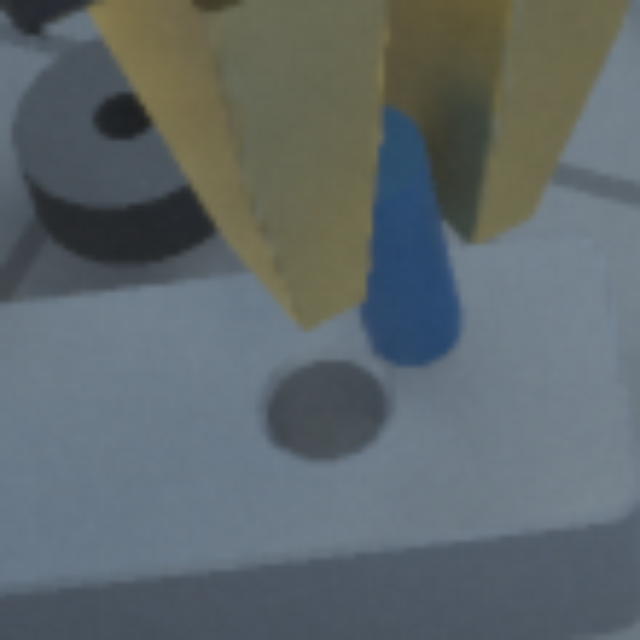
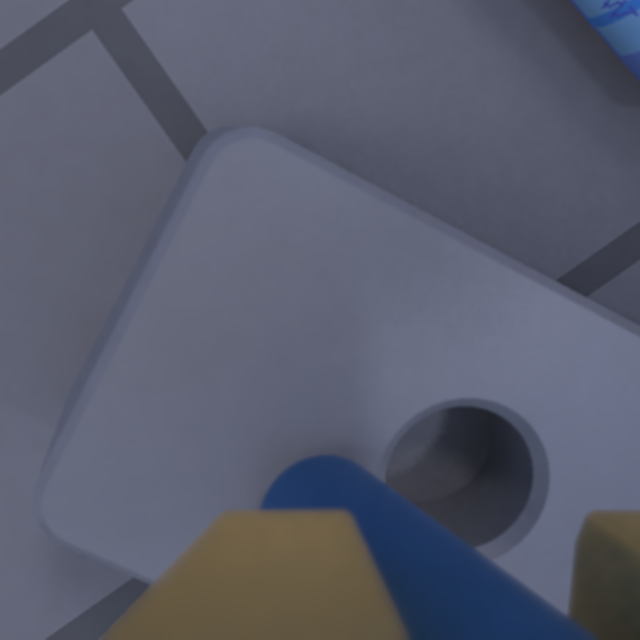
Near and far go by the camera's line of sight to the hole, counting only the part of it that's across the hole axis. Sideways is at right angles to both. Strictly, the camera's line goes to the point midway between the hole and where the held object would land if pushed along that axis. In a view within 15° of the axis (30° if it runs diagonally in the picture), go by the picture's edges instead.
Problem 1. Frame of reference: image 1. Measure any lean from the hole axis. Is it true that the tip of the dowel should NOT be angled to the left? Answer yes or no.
no

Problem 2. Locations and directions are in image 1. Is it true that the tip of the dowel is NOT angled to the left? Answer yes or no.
yes

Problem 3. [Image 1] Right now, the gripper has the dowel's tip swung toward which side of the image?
Right

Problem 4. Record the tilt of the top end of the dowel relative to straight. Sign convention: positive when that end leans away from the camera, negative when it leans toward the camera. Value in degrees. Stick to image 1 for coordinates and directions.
-10°

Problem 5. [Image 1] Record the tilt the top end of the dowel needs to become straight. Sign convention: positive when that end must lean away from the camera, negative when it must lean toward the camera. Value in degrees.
10°

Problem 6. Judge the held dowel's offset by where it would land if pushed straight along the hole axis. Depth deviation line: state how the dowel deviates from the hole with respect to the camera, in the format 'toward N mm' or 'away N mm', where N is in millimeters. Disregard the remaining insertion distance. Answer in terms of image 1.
away 7 mm

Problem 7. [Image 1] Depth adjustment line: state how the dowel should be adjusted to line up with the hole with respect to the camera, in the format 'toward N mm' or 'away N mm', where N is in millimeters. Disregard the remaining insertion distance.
toward 7 mm

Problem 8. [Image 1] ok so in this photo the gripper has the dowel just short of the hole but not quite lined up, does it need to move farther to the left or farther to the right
farther to the left

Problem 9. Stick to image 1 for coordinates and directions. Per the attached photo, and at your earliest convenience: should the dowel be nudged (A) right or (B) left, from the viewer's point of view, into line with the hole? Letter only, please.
B
